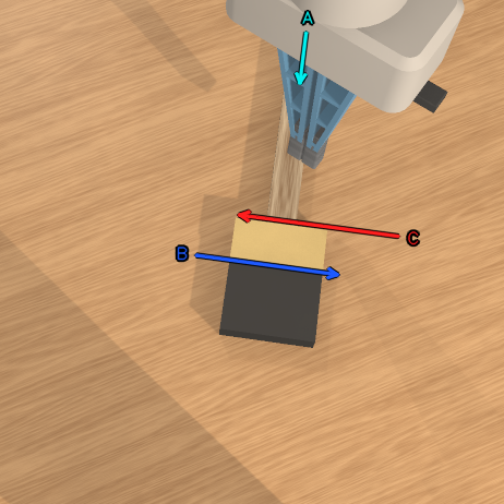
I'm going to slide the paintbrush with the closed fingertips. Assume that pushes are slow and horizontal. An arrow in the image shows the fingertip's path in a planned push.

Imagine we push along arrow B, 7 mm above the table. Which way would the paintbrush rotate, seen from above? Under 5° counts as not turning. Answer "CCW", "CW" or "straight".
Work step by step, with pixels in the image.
The push goes from (196, 255) to (337, 274).
In the image, it goes mostly right.
The center of mass is at (280, 224).
The push's line passes below the center of mass.
Pushing right, below the center of mass, turns it counterclockwise.
Answer: CCW
